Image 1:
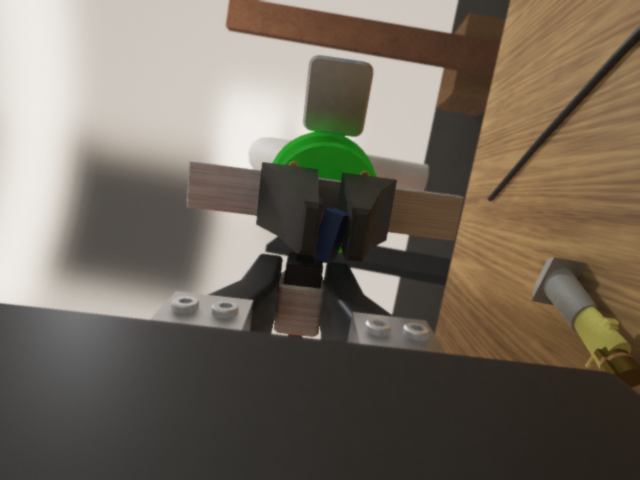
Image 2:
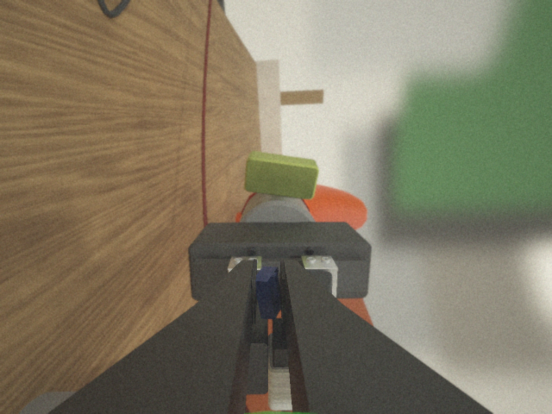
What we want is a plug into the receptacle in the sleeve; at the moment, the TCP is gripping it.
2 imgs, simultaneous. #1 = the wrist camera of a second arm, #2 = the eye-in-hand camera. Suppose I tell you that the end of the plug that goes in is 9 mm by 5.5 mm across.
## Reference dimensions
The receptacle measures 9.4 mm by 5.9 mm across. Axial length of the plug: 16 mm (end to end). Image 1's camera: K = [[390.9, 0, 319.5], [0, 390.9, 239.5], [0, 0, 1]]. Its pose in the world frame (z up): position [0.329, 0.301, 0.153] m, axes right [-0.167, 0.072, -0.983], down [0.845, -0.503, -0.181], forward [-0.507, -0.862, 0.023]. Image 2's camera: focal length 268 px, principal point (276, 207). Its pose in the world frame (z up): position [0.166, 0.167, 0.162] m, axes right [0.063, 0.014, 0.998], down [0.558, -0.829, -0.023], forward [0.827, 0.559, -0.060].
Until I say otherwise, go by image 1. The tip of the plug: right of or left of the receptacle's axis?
Right

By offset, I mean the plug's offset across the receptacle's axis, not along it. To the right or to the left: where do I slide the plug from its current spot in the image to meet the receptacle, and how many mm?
To the left, 6 mm

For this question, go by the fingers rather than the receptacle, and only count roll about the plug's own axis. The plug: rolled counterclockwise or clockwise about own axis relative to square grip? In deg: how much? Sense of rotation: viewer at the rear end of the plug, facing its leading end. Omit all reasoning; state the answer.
22° clockwise

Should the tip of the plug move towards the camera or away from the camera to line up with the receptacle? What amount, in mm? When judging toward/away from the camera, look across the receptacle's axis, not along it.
7 mm away

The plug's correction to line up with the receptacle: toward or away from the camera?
Away

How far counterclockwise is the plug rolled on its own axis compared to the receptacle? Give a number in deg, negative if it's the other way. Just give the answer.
-22

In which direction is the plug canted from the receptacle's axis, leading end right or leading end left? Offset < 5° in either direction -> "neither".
Left

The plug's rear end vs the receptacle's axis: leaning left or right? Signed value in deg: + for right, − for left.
10
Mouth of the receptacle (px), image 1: (305, 258)
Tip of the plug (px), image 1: (323, 258)
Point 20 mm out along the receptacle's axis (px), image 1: (312, 200)
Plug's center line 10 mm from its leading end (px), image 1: (333, 229)
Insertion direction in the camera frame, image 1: [-0.13, 0.97, 0.20]
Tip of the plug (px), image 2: (272, 311)
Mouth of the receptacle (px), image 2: (289, 331)
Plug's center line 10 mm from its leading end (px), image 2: (267, 287)
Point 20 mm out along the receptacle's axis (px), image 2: (290, 279)
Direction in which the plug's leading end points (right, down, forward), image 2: [0.17, 0.96, 0.23]
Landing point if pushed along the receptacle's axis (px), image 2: (272, 318)
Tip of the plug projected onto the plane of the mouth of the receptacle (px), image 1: (322, 266)

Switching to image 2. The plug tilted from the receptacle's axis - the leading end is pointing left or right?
Right

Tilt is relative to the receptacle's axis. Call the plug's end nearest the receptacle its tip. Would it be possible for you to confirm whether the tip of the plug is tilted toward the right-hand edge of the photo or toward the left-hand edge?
It is tilted toward the right-hand edge.

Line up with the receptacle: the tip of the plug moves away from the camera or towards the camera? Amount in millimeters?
7 mm towards

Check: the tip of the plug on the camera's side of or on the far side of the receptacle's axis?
Far side
